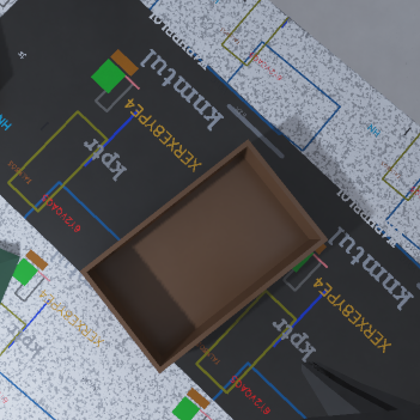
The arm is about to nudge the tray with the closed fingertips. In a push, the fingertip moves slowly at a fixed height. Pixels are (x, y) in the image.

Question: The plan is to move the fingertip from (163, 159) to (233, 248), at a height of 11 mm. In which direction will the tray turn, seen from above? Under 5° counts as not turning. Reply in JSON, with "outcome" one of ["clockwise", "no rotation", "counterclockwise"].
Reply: {"outcome": "clockwise"}
